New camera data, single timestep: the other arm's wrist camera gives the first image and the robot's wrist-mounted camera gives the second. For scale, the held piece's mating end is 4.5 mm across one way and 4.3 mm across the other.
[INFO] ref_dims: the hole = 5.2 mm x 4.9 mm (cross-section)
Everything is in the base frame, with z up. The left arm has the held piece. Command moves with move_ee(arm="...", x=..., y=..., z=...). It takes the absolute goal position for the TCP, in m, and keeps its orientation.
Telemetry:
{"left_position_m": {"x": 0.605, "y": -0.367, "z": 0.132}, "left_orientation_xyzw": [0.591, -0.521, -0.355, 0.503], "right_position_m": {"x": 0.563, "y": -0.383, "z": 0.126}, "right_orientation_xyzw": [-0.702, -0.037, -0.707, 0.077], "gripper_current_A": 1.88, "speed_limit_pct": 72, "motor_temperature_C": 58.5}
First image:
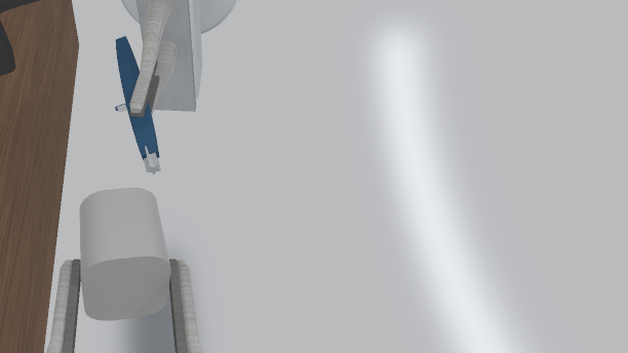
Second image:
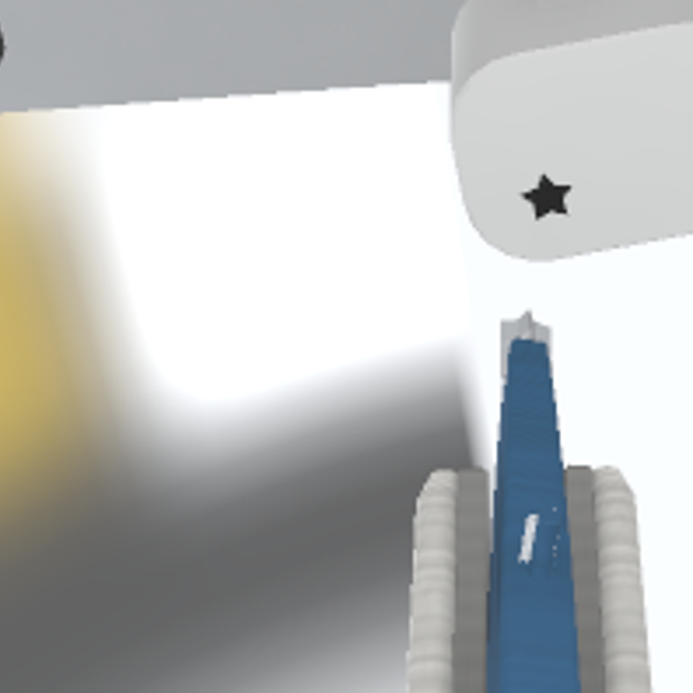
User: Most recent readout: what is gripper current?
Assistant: 1.88 A

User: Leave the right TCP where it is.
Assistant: move_ee(arm="right", x=0.563, y=-0.383, z=0.126)
